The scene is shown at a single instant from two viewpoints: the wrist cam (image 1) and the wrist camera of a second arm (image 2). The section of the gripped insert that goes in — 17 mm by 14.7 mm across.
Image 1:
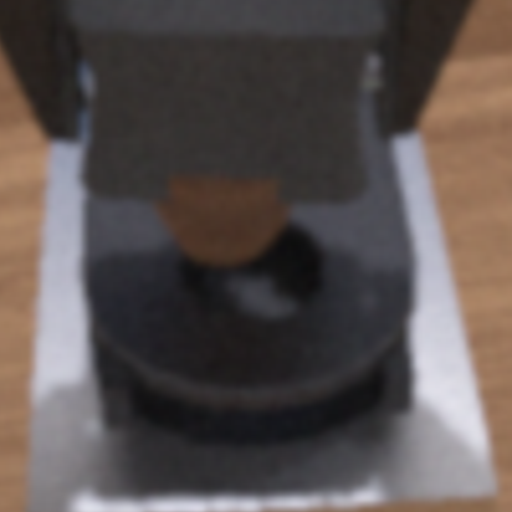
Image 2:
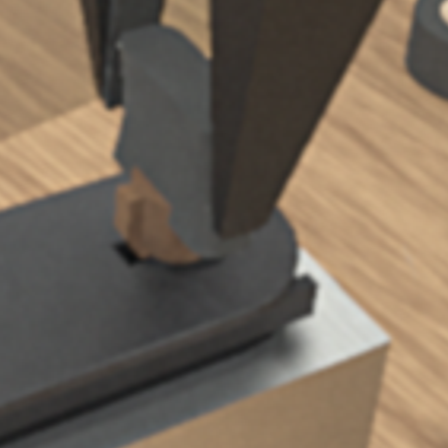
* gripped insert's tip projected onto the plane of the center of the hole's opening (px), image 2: [174, 253]
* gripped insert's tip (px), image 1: [222, 231]

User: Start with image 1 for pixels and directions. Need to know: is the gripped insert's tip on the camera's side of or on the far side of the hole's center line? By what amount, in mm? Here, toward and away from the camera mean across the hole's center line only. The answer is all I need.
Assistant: far side, 2.6 mm

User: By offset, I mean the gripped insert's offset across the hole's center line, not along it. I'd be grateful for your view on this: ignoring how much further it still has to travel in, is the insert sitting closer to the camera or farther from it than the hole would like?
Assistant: farther

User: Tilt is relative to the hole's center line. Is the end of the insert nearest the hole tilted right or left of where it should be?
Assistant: left

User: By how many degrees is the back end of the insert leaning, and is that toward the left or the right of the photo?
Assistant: 2°, toward the right.
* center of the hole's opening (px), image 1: [252, 263]
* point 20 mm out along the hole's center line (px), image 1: [252, 115]
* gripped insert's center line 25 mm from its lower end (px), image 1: [227, 38]
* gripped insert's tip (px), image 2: [176, 241]
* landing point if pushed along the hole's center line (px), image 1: [222, 247]
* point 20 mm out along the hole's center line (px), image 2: [191, 129]
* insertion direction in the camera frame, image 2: [-0.09, 0.86, 0.51]
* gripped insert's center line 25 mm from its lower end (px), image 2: [188, 101]
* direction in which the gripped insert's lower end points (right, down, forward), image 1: [-0.03, 0.73, 0.68]
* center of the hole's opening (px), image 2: [179, 235]

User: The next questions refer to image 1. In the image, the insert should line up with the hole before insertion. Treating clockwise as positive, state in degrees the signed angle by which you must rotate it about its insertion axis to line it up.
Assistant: -3°

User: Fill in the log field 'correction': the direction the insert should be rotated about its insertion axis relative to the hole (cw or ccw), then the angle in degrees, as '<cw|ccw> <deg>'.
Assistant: ccw 3

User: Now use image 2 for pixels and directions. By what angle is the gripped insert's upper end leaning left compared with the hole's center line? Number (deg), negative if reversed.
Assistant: 1
